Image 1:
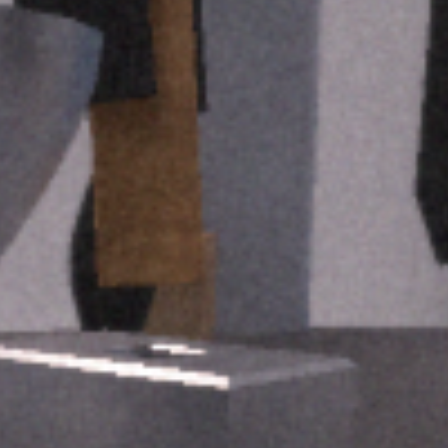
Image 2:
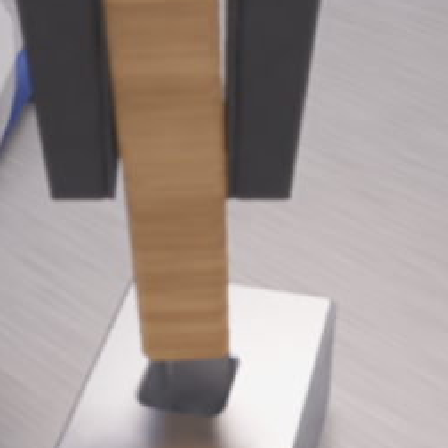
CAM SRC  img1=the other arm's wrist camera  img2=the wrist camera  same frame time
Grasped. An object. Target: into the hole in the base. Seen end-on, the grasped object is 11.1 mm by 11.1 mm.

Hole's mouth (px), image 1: [150, 351]
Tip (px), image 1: [152, 282]
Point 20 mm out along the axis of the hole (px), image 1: [156, 189]
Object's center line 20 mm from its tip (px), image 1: [144, 120]
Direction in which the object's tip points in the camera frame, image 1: [0.05, 0.99, 0.17]
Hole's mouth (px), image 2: [188, 377]
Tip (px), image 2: [186, 330]
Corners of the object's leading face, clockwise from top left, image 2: [143, 305], [229, 301], [231, 358], [140, 361]
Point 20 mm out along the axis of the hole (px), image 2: [181, 262]
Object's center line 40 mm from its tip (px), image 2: [165, 29]
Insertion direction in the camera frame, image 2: [0.04, 0.70, 0.71]
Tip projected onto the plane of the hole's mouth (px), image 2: [188, 377]
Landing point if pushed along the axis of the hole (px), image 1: [149, 350]

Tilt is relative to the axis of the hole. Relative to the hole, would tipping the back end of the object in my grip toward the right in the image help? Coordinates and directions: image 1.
Yes

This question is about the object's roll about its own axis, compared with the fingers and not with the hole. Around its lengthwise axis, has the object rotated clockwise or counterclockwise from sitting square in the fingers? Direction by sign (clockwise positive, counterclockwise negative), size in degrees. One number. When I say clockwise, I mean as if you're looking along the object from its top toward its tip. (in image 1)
0

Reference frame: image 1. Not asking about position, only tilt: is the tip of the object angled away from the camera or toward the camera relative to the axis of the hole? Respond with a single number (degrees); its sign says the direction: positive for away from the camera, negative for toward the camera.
-1

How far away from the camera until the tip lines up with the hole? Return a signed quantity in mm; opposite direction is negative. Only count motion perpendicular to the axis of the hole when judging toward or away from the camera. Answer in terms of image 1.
-0.1

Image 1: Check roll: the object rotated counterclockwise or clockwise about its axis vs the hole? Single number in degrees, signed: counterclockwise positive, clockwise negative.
15

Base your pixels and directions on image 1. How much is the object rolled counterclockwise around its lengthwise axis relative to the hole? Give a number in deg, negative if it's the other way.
15

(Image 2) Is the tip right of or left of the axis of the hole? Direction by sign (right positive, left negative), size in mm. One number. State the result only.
0.1
